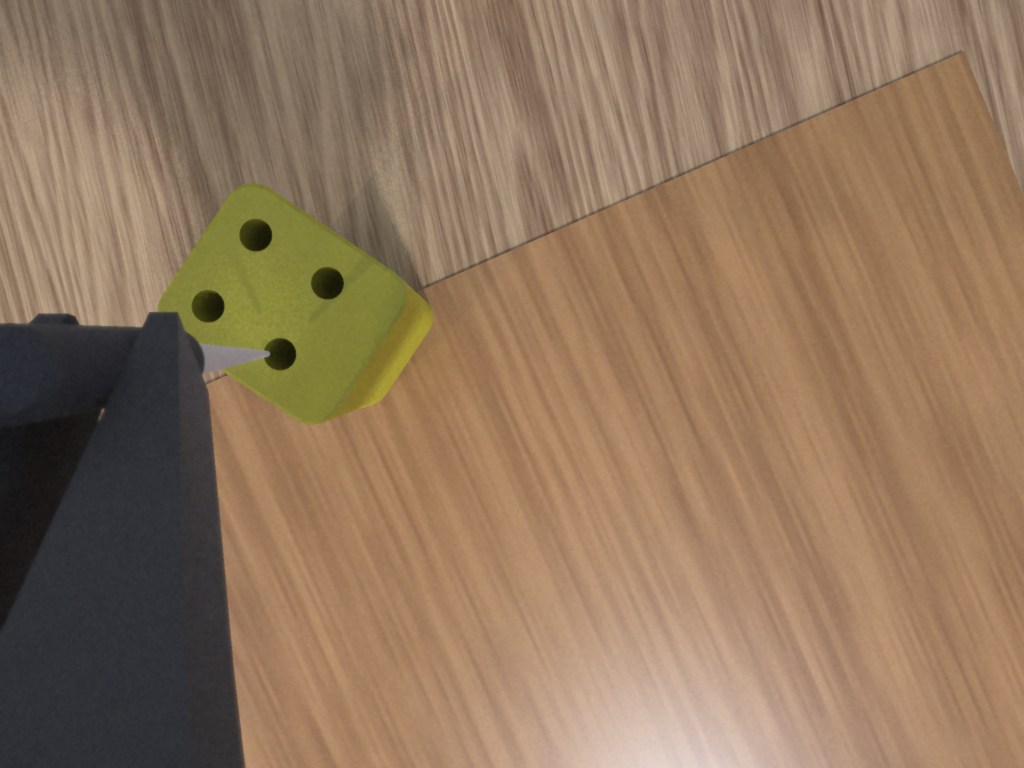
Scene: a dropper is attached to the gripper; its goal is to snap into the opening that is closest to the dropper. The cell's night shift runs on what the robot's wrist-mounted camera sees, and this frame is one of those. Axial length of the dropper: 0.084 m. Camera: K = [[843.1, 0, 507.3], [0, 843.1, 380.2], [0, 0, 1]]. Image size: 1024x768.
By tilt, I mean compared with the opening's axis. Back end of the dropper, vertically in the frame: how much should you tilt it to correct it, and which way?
1.6°, up
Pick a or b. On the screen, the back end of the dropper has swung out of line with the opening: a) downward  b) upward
a
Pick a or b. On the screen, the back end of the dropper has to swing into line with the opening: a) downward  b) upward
b
